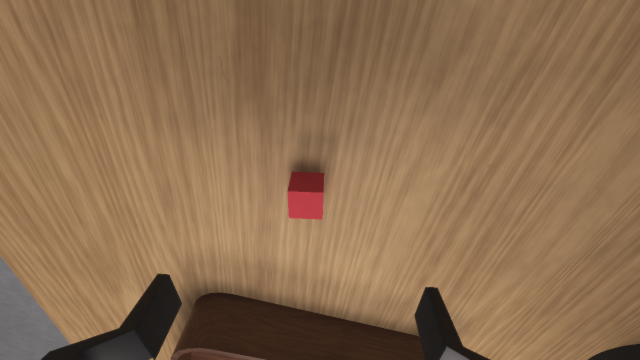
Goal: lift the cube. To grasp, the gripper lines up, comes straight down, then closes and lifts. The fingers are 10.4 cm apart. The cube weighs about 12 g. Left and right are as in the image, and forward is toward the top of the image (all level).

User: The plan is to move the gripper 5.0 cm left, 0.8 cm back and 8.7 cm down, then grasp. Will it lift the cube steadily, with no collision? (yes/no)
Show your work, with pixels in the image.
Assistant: Open fingertips: (165, 184) and (313, 190)
Their height above the table: 1.2 cm
Way in: a finger hits the cube at (312, 191).
Answer: no

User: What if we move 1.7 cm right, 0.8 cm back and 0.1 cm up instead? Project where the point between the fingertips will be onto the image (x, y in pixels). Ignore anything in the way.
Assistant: (336, 310)

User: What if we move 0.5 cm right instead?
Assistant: (308, 295)

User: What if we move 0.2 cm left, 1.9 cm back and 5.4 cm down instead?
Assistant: (305, 234)

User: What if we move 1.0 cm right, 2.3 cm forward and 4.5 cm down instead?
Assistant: (323, 189)

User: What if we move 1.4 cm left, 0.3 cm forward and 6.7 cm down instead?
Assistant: (285, 193)

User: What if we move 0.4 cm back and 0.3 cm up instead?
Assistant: (296, 308)

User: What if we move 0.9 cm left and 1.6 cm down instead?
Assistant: (281, 264)
